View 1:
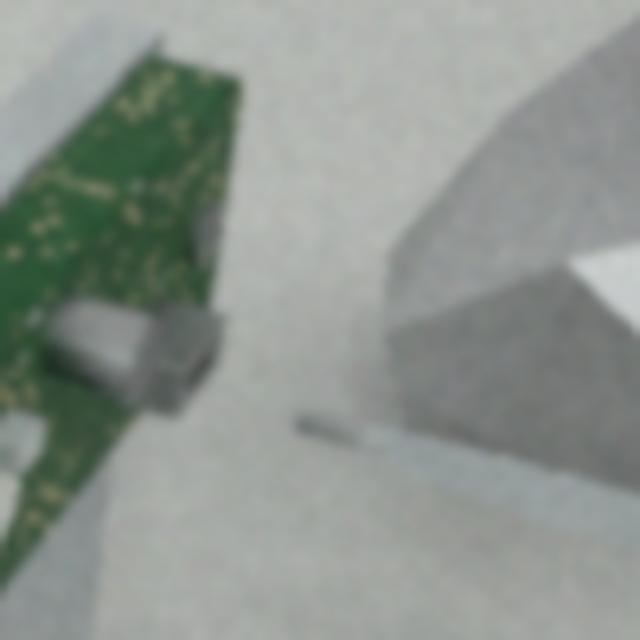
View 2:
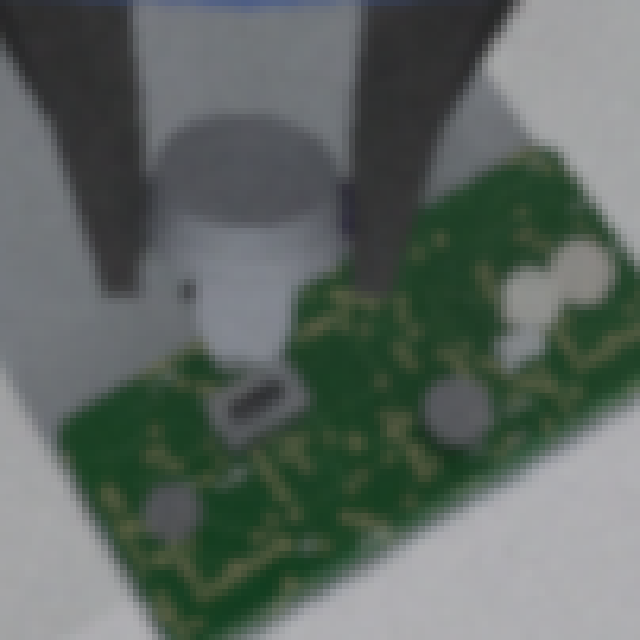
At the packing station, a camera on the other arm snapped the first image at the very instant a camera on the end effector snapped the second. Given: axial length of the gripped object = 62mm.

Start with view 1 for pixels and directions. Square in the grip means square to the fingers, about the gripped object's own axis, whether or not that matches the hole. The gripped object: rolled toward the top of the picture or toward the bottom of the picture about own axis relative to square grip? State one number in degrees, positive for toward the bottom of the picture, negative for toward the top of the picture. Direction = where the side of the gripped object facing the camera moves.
-3
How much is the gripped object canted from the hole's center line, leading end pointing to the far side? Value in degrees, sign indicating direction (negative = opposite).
2
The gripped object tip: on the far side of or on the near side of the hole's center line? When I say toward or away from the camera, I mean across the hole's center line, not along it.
far side
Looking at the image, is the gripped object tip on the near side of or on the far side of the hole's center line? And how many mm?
1.1 mm to the far side
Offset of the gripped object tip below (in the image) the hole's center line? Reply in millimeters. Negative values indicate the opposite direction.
1.7
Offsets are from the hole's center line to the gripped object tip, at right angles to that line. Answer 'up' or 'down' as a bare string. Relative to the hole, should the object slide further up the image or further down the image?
up
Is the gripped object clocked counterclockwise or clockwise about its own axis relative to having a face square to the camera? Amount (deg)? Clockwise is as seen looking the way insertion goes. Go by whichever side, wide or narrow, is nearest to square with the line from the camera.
Hard to tell from this view: probably between 16 degrees clockwise and 24 degrees counterclockwise. I'd look again from closer, or from another side.
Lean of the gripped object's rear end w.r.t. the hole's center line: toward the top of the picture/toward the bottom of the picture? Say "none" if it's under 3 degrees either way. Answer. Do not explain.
none
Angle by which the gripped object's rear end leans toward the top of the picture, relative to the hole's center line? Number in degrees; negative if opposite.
0
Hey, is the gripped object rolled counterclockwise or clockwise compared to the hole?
clockwise
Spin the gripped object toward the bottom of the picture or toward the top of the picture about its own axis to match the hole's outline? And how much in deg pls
34 degrees down
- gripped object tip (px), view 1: (304, 419)
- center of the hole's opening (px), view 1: (201, 368)
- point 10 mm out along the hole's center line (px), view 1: (301, 399)
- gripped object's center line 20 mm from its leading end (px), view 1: (516, 485)
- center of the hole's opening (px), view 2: (257, 401)
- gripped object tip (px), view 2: (245, 361)
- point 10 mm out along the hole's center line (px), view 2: (254, 378)
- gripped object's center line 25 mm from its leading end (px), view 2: (245, 297)
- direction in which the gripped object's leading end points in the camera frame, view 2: [0.00, 0.32, 0.95]
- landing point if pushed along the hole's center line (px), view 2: (248, 385)
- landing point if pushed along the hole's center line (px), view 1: (198, 385)
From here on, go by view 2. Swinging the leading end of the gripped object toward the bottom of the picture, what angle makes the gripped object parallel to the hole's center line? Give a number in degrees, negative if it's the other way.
1
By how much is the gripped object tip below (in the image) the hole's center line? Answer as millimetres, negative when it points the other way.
-1.8
